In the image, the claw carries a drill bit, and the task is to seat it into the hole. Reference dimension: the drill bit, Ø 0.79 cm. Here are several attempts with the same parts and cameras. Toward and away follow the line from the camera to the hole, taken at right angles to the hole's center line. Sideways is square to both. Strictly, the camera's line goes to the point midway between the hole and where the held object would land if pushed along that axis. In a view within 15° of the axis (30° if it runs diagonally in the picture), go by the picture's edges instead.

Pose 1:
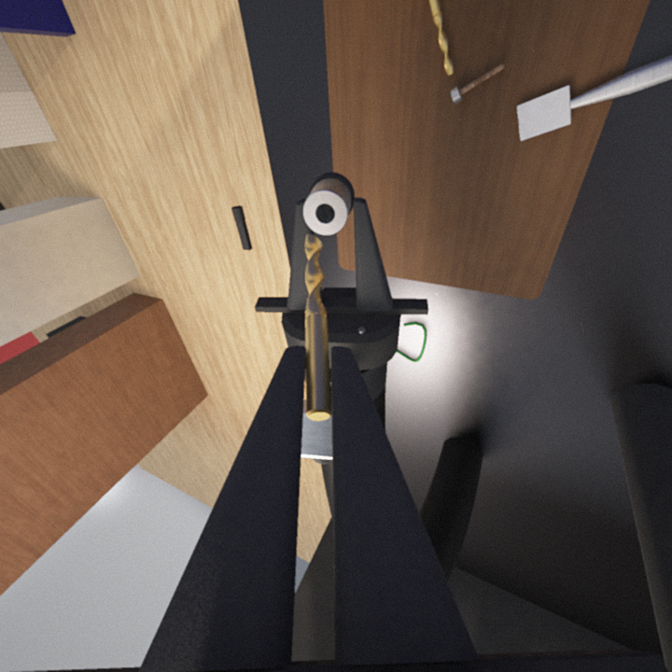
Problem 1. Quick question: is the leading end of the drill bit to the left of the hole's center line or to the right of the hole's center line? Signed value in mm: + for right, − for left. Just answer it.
-0.3
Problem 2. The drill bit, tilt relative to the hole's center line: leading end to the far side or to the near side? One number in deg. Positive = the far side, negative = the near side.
-9
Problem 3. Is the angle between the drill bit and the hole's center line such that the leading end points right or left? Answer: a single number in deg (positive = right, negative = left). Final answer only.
-15
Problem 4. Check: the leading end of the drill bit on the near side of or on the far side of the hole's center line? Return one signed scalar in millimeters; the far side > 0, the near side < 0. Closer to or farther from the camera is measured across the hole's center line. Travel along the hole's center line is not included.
3.9
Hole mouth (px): (325, 213)

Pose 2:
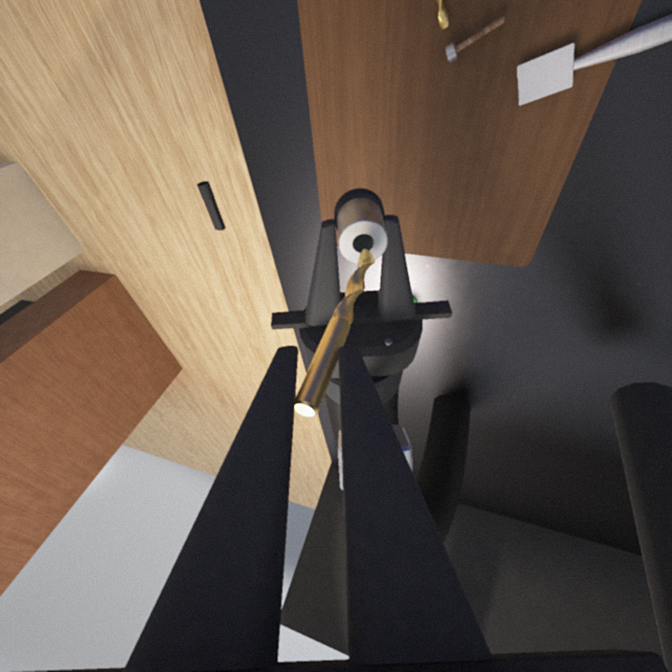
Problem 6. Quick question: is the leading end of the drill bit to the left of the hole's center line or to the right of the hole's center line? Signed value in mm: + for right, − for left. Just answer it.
1.8
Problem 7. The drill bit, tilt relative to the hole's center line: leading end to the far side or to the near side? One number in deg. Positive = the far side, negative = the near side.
4
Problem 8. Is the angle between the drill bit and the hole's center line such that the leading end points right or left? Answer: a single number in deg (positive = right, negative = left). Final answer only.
18
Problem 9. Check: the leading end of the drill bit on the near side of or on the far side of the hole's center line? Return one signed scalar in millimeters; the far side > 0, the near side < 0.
4.9
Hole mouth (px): (363, 243)

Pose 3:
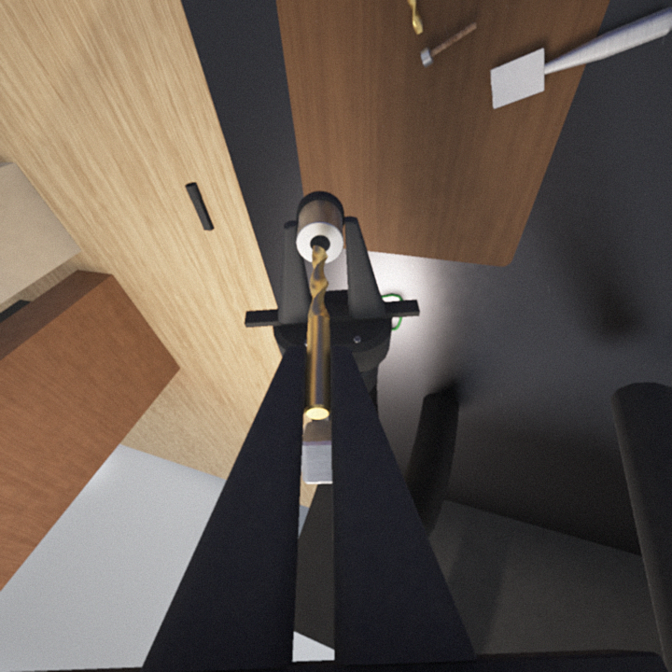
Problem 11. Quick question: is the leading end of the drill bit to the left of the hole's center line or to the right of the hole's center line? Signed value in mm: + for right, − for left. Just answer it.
0.0
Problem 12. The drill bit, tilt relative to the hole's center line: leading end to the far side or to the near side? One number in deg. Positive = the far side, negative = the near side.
0
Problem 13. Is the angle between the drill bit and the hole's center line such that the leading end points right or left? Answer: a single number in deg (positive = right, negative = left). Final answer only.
0
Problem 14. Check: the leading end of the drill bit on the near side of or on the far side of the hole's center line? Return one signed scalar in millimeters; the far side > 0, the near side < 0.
0.0
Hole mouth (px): (320, 244)

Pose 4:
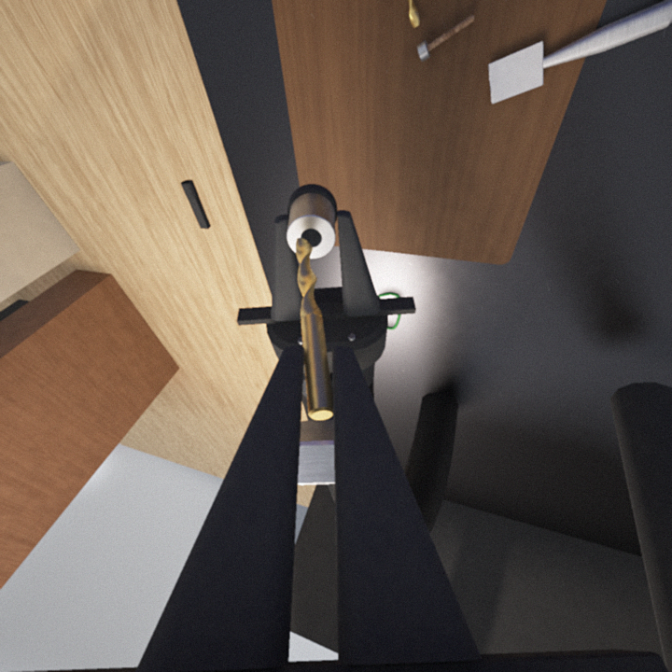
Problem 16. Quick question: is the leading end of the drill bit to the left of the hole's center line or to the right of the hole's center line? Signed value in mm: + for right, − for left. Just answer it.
-3.4
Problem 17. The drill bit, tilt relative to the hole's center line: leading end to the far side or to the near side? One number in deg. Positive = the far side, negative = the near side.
-3
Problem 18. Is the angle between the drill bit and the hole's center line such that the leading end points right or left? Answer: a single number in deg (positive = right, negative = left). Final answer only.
-6
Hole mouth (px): (311, 238)

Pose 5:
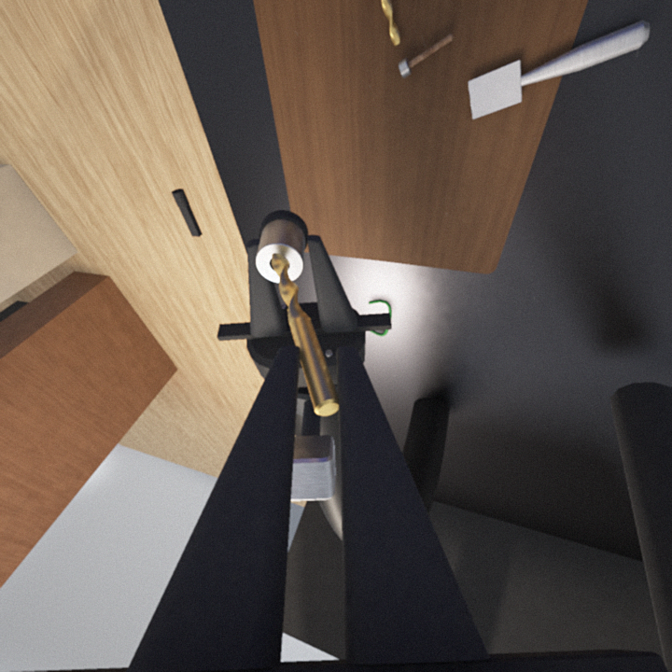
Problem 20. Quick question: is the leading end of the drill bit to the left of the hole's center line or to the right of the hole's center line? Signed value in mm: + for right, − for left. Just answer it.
-0.8
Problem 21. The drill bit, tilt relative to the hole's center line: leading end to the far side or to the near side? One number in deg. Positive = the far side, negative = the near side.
6
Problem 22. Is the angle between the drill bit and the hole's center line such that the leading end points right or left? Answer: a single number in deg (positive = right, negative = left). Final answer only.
-14
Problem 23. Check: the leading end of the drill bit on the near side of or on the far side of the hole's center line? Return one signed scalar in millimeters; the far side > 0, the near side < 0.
-4.8
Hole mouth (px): (279, 264)

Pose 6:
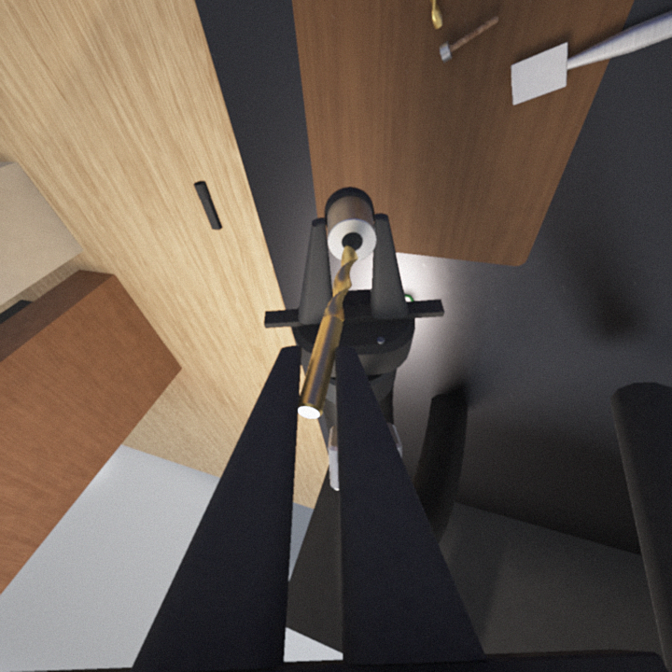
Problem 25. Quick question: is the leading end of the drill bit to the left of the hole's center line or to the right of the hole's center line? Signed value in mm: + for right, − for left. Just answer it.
-0.9
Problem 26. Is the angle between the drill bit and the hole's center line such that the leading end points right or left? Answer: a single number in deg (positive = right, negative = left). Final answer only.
12
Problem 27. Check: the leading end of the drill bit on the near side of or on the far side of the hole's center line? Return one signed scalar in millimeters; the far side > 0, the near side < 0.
3.8
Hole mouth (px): (352, 242)
